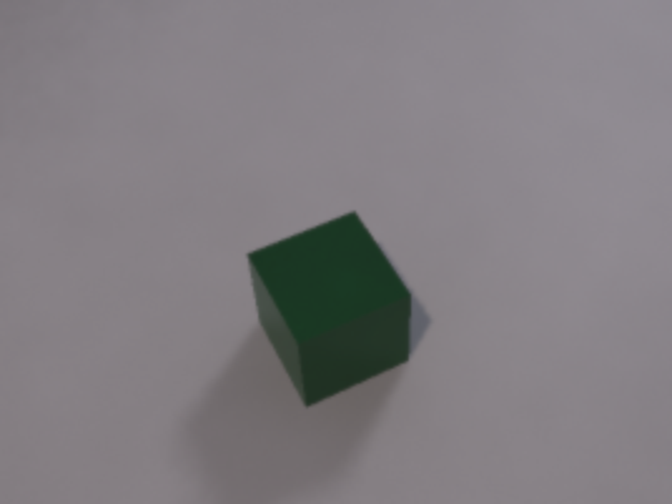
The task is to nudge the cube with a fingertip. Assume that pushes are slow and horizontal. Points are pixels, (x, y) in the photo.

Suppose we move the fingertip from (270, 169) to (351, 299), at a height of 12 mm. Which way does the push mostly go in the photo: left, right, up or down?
down

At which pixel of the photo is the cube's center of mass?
(330, 308)

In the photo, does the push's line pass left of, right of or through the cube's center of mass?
Right of it

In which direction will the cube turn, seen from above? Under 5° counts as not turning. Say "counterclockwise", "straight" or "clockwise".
clockwise
